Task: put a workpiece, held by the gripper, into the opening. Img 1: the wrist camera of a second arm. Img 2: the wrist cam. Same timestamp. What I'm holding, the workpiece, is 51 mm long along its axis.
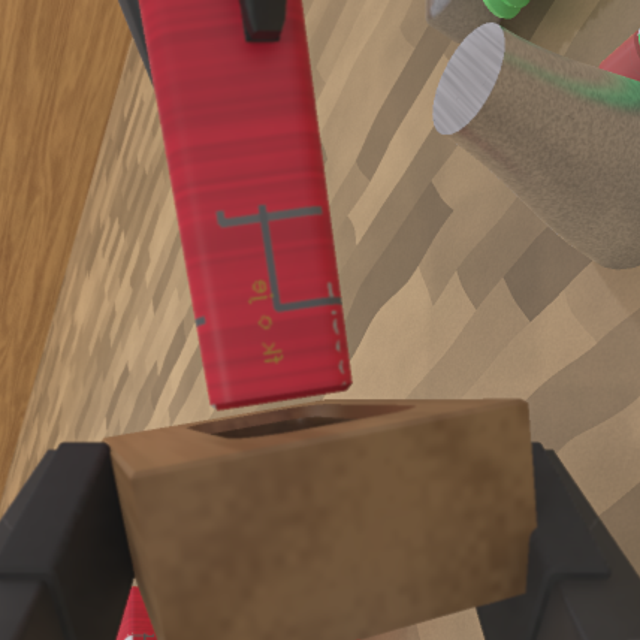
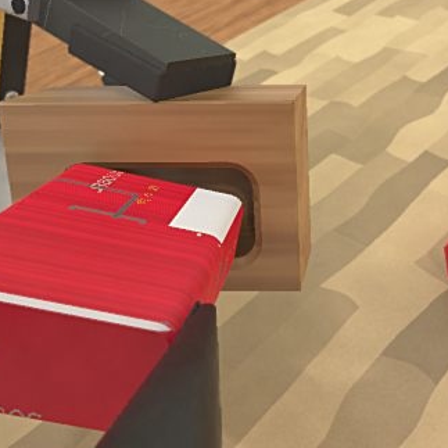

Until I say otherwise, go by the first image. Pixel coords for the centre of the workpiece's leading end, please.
(277, 401)
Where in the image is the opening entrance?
(286, 418)
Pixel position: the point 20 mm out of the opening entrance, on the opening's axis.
(265, 283)
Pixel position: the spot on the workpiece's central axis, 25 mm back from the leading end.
(250, 228)
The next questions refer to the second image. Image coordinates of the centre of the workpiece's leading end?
(153, 217)
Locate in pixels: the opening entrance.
(160, 217)
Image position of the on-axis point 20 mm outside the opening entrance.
(122, 256)
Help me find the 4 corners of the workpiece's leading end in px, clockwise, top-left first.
(74, 164), (242, 199), (228, 267), (64, 234)
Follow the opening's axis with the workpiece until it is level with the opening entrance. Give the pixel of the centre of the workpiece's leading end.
(157, 212)
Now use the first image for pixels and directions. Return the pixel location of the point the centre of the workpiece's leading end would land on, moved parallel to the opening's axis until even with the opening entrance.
(280, 419)
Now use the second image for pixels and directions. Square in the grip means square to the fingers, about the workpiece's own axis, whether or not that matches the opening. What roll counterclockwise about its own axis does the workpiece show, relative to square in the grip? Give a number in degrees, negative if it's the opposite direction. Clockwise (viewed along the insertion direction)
-14
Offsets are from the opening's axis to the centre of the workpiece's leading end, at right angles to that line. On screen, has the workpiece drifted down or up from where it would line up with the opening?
Up
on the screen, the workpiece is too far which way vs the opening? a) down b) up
b
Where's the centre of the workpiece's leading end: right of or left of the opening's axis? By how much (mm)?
0.5 mm left
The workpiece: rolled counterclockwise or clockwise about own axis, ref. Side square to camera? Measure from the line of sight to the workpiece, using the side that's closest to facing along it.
Counterclockwise
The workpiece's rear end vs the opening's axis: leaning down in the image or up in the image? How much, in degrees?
1° down
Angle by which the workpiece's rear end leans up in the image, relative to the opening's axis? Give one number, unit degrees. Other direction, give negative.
-1
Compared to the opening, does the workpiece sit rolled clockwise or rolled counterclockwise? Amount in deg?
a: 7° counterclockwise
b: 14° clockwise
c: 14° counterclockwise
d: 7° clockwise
b
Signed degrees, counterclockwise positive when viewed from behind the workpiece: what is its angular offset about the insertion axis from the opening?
-14
